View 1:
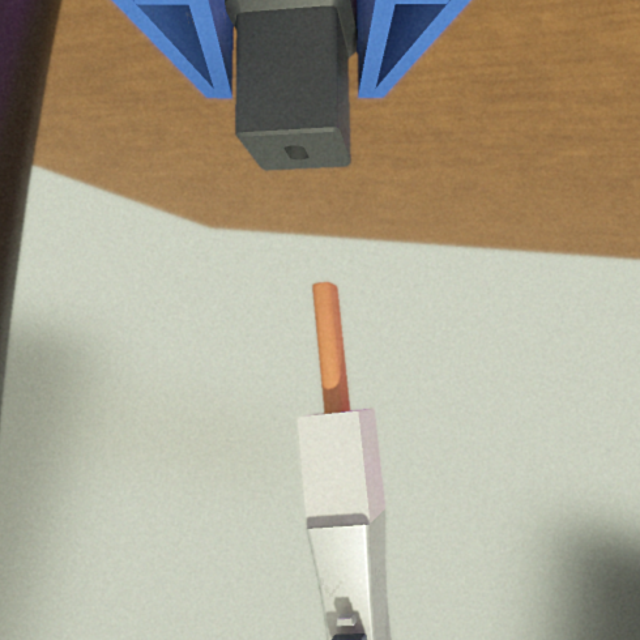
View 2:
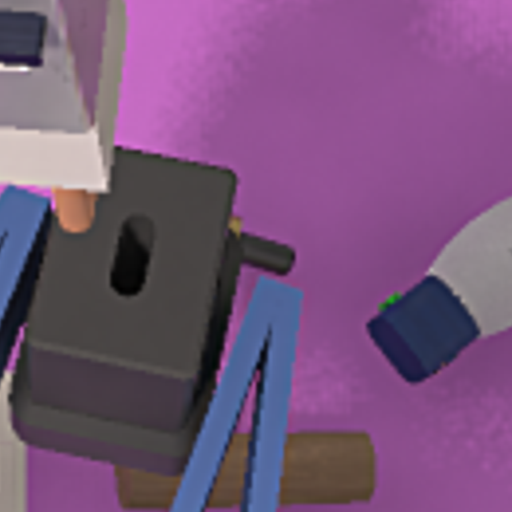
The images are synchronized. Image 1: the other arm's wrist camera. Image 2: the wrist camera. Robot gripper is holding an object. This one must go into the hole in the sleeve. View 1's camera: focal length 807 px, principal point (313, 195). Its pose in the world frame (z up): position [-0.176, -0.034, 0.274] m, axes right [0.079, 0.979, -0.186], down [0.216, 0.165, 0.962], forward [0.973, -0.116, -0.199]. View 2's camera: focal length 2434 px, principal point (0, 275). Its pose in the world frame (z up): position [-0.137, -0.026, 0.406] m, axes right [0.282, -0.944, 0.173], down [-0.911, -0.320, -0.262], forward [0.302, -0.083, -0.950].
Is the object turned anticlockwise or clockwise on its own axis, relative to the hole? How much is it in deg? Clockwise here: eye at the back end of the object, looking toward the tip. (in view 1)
anticlockwise, 6°
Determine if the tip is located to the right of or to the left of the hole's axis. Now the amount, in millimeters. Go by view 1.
right, 3.1 mm
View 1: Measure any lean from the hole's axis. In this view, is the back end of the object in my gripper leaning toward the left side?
No
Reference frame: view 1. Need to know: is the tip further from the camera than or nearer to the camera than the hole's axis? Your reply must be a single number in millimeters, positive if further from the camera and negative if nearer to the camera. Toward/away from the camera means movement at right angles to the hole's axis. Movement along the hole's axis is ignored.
-2.4
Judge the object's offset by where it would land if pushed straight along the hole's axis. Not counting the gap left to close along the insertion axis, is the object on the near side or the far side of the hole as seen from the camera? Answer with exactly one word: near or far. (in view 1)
near
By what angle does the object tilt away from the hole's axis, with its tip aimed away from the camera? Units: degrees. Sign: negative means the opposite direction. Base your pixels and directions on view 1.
1
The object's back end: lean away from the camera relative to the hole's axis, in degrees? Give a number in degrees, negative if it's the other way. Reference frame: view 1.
-1
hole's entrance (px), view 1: (296, 152)
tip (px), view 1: (325, 285)
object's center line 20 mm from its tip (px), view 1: (343, 471)
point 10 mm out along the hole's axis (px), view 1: (297, 234)
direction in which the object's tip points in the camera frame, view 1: [-0.10, -0.96, 0.25]
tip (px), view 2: (79, 190)
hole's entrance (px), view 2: (132, 255)
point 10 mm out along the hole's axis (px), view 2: (137, 206)
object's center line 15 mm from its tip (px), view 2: (59, 95)
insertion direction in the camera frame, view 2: [0.02, 0.31, 0.95]
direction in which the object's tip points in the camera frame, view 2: [0.11, 0.32, 0.94]
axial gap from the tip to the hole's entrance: 16.3 mm
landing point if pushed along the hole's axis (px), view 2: (78, 271)
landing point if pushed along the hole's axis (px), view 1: (322, 146)
